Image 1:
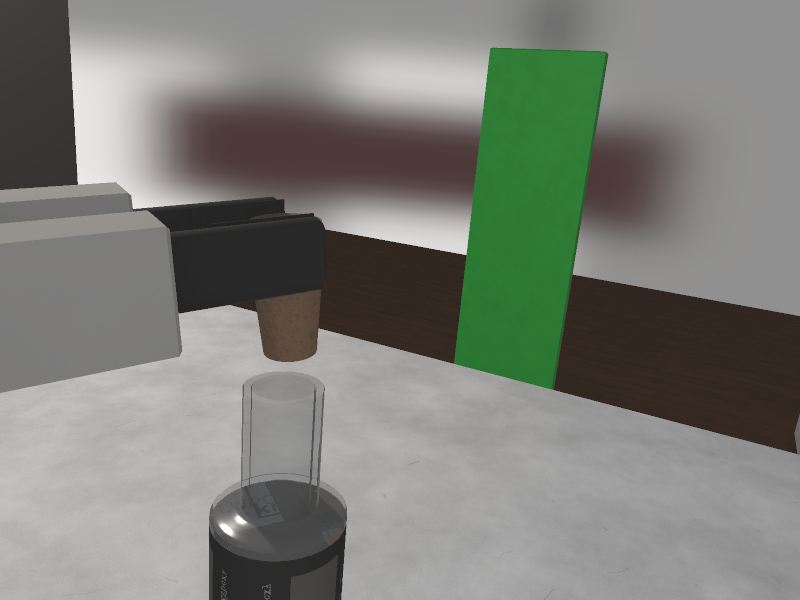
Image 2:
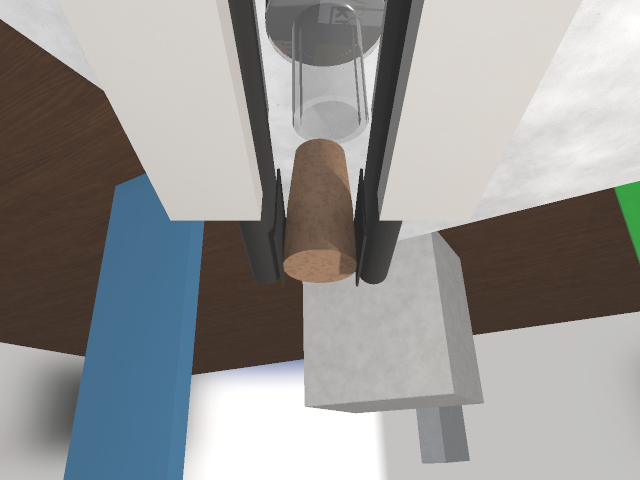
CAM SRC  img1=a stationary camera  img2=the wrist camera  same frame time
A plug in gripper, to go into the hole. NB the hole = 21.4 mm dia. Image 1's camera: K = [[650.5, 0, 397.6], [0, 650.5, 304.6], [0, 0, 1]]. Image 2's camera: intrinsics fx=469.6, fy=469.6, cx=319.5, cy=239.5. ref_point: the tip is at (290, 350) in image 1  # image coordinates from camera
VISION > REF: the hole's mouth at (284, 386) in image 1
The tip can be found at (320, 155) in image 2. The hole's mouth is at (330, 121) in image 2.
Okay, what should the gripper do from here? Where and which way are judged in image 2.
Swing the plug's rear end 5° farther from the camera, pivoting on its tip. Shift the plug 4.1 mm right. Then push it straight in.
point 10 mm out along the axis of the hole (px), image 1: (285, 358)
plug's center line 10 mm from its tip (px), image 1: (289, 321)
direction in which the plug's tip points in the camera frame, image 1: [-0.02, 0.94, 0.35]
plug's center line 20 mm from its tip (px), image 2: (320, 204)
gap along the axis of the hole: 14.4 mm
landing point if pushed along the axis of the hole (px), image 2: (318, 121)
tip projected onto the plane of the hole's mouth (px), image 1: (288, 391)
